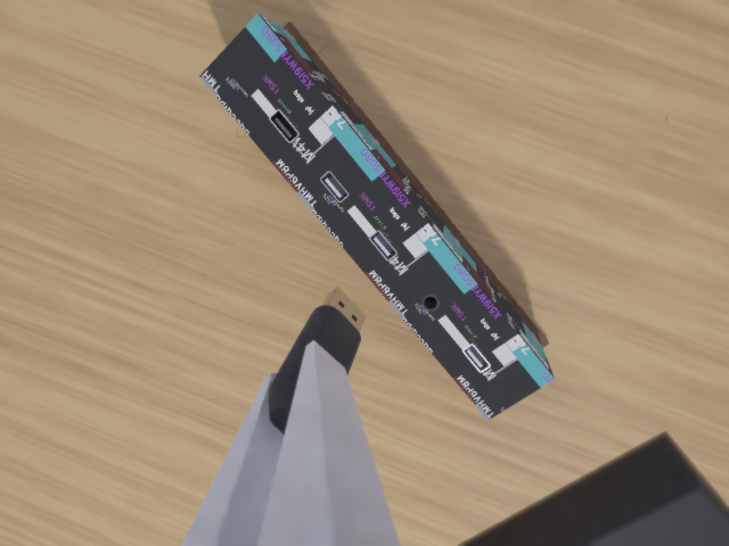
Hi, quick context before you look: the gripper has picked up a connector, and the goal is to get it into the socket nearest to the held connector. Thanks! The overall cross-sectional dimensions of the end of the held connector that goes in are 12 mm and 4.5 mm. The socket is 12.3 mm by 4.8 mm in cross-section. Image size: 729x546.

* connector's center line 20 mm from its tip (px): (328, 344)
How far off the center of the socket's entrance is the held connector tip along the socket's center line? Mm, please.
Unclear when looking along the axis: about 65 to 89 mm. A side view would help.
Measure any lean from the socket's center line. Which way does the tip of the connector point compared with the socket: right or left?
Right
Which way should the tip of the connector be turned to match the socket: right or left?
Left
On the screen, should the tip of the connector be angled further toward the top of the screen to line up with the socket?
No
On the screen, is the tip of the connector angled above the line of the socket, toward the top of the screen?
Yes
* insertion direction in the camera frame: [0.17, -0.27, 0.95]
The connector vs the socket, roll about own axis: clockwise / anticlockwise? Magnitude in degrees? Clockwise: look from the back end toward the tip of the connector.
0°
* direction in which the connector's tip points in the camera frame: [0.21, -0.45, 0.87]
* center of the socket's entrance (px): (383, 245)
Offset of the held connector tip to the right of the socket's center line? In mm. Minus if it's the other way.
0
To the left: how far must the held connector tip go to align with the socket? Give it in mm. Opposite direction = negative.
0
